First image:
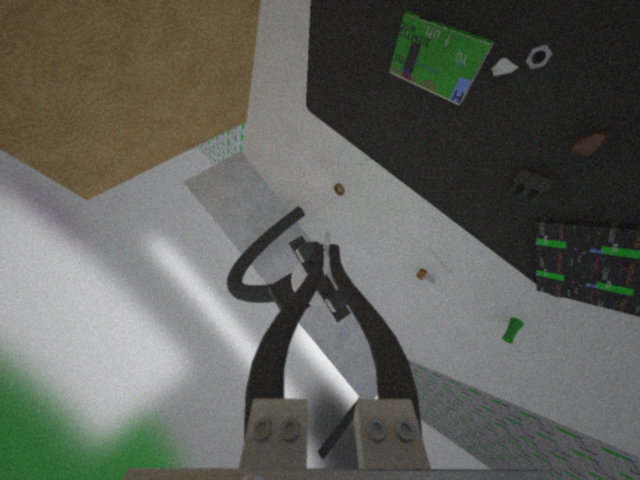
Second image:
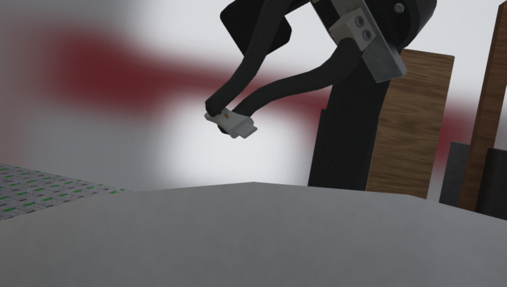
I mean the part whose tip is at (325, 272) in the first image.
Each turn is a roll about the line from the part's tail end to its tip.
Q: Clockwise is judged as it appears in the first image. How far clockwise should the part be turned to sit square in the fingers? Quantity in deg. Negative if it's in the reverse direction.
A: 0
